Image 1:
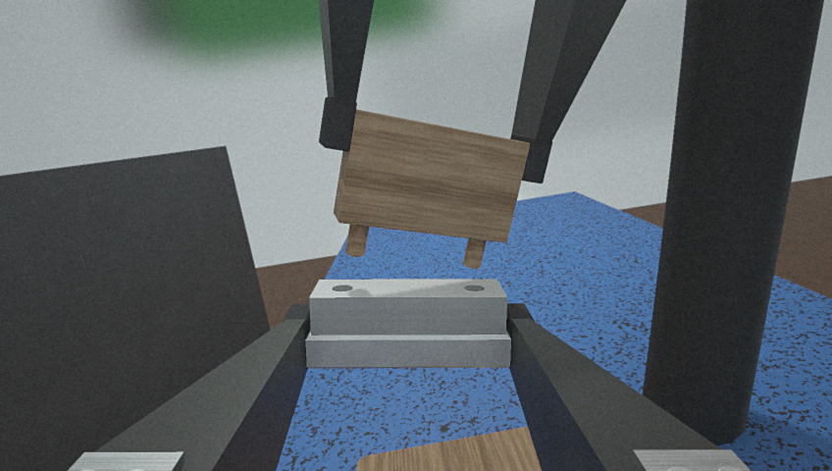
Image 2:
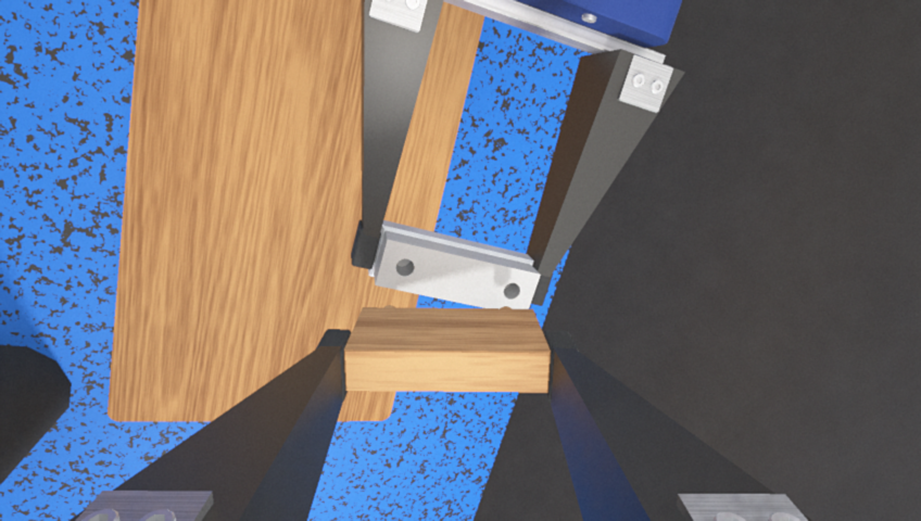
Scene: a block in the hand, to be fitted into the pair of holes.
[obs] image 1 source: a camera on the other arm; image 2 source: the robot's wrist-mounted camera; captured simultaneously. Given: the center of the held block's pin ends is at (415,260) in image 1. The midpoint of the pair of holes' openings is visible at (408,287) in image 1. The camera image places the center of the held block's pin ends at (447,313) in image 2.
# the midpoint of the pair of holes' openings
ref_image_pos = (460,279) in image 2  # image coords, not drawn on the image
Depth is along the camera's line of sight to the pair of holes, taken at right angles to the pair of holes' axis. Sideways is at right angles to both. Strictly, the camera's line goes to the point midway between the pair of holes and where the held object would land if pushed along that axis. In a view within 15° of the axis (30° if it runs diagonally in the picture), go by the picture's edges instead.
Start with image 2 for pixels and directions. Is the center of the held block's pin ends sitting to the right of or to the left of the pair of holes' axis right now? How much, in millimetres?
9.8 mm left

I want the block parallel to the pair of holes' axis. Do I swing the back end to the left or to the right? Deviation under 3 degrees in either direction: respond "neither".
Right

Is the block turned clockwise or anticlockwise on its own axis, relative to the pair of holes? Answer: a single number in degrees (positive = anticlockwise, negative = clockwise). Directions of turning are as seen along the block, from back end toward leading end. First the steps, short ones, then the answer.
Across its leading end, its midline runs from (381,312) to (514,313)
Matched to the pair of holes, that would run from (383,295) to (510,330)
So it's rolled about 16° anticlockwise
Final answer: 16

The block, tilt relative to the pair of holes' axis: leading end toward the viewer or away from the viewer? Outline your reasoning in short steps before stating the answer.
Leading end at (447,313)
30 mm back along its center line: (447,346)
If it were straight, that would be at (463,350)
The difference has a component of 9.6 px toward the viewer
At about 2.67 px/mm, that's 9.6 / 2.67 = 3.6 mm
Its back end leans asin(3.6 / 30) = 7° that way, so its leading end points away from the viewer
Final answer: Away

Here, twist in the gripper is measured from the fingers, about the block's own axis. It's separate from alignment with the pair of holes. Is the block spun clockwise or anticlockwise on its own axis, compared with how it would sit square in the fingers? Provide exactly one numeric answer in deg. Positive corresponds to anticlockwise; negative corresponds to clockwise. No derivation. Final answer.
0

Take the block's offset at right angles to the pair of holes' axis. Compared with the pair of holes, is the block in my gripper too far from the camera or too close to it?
It's too far from the camera.

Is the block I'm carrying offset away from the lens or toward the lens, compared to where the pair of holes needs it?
It's offset away from the lens.
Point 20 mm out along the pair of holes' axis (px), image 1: (408,229)
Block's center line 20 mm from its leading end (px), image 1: (425,206)
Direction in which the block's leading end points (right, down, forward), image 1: [-0.18, 0.96, 0.20]
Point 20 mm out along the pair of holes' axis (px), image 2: (471,299)
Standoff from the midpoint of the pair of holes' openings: 5.9 mm
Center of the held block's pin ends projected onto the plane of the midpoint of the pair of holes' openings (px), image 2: (445,307)
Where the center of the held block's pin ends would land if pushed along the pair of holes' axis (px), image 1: (415,276)

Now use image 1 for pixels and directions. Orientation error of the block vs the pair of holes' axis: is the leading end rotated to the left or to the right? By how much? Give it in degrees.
11 degrees left
